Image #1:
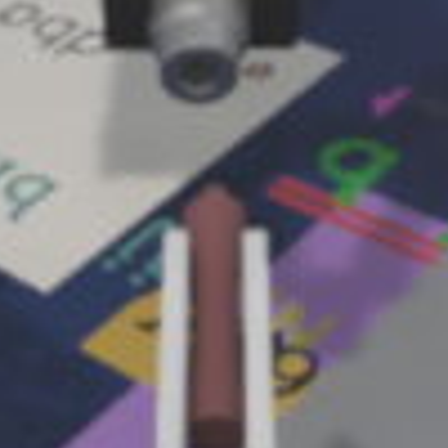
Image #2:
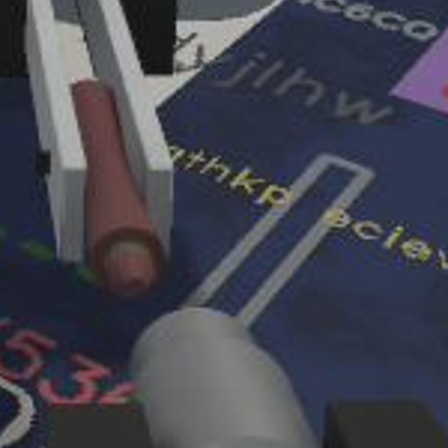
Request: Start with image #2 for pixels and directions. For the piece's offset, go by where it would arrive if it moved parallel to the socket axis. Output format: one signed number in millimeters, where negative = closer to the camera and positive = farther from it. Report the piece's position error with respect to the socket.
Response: 3

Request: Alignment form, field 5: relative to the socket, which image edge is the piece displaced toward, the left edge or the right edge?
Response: Left edge

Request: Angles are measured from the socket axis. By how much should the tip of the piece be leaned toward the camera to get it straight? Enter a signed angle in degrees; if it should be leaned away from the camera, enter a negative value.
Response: 4°
